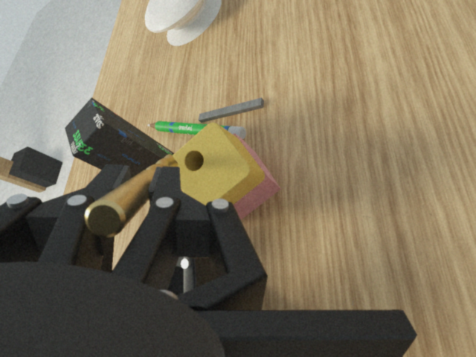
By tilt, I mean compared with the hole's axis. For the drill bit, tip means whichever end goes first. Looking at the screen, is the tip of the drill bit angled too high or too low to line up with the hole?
Too high
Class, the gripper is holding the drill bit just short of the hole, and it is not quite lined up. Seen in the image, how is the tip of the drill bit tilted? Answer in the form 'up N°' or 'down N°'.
up 9°
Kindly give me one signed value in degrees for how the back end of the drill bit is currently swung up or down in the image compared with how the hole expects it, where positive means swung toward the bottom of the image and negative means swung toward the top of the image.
+9°
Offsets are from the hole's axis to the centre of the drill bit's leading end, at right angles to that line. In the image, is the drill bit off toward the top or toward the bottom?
Bottom
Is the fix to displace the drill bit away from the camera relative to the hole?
No
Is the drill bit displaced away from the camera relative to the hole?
Yes
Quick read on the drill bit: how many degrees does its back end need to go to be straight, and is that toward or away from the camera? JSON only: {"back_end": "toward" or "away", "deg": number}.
{"back_end": "away", "deg": 25}
